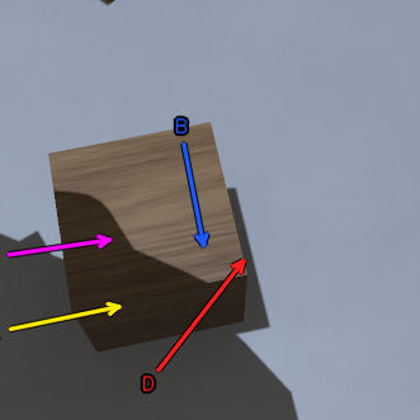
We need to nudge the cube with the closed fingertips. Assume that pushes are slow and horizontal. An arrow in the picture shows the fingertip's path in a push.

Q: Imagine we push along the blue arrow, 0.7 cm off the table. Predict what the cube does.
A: It slides, and turns clockwise by about 35° (seen from above).
